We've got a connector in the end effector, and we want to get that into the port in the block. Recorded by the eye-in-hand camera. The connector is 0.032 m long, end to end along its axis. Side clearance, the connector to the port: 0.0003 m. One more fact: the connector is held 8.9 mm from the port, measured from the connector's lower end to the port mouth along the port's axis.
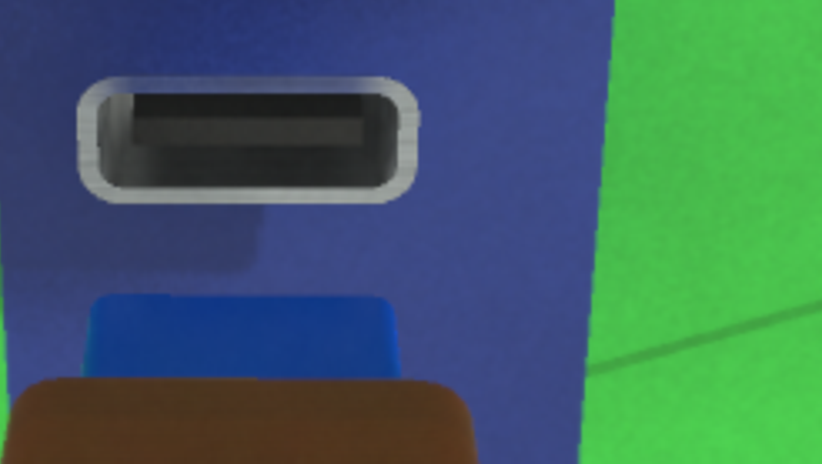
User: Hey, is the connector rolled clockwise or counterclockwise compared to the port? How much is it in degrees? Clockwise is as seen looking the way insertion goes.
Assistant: 0.0°
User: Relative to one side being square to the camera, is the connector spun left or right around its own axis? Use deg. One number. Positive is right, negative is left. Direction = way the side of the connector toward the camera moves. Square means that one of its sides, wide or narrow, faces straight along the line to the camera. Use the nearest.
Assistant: -0.8
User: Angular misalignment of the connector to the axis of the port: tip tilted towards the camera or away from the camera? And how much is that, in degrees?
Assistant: away, 10.4°
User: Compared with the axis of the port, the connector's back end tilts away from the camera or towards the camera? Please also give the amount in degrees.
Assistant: towards, 10.4°
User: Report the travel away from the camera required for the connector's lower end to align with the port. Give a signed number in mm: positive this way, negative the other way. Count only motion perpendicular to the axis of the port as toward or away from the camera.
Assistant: -6.4
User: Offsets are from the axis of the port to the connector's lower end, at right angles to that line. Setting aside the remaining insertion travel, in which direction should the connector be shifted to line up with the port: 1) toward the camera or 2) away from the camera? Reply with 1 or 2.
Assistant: 1
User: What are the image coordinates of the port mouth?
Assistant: (247, 140)
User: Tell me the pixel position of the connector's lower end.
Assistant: (242, 342)
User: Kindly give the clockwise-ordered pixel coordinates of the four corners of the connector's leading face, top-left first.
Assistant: (89, 291), (395, 293), (393, 393), (91, 391)
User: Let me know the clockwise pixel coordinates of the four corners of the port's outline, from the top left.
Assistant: (96, 92), (399, 92), (396, 187), (99, 187)
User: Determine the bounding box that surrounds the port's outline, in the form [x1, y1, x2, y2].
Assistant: [96, 92, 399, 187]
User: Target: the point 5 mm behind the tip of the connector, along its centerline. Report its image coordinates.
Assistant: (241, 397)
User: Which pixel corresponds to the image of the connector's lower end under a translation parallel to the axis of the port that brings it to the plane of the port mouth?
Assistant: (242, 232)
